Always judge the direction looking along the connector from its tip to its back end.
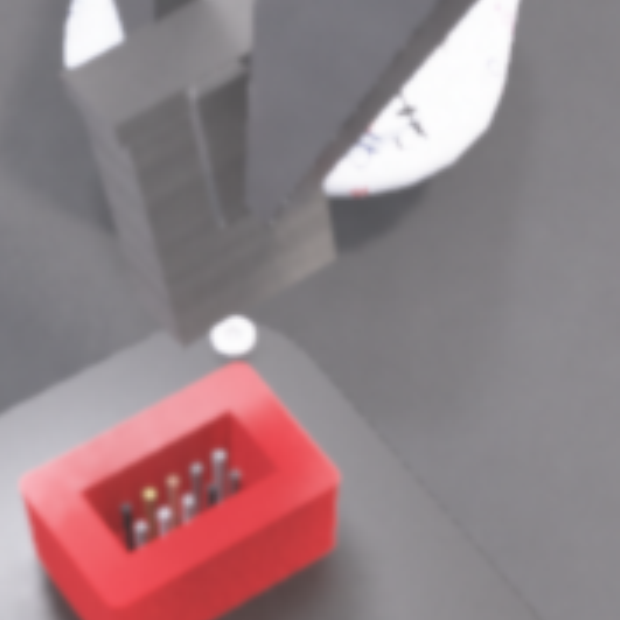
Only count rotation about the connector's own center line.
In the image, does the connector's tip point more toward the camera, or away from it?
Away
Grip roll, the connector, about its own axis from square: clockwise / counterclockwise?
Counterclockwise
